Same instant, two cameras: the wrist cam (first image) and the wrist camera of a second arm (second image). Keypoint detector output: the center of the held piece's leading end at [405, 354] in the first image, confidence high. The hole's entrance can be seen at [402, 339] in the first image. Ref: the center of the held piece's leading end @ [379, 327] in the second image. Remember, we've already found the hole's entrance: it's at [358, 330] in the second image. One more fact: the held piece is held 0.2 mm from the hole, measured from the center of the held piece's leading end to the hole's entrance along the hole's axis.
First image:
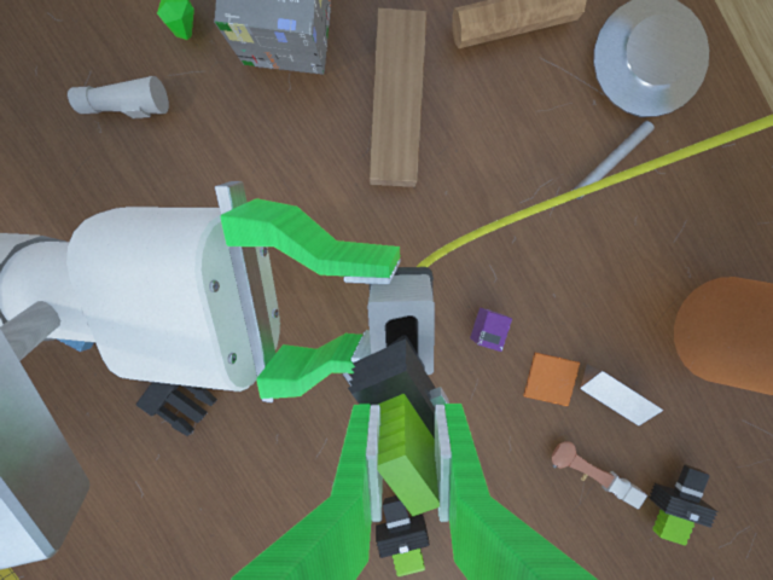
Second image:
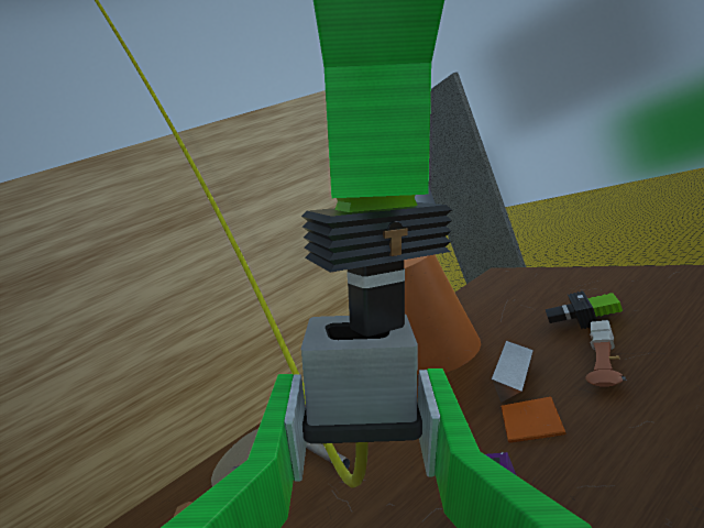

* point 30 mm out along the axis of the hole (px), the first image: [402, 393]
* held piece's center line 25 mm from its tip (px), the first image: [407, 399]
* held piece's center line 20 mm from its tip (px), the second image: [377, 263]
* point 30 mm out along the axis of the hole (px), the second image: [354, 231]
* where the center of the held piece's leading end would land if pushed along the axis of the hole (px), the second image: [379, 327]
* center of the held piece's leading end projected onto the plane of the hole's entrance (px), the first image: [405, 354]
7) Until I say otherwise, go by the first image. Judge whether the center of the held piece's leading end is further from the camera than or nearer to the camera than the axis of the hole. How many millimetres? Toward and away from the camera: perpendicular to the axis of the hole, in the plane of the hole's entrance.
6.4 mm further
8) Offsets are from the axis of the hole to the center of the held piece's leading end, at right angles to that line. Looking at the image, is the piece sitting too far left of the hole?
No
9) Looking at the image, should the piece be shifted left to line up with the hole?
Yes
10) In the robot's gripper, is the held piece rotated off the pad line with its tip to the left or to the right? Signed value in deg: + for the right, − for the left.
0
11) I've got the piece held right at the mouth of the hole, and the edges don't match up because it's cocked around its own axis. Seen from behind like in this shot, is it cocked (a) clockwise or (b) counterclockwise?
b
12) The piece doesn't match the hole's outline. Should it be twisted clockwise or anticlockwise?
clockwise
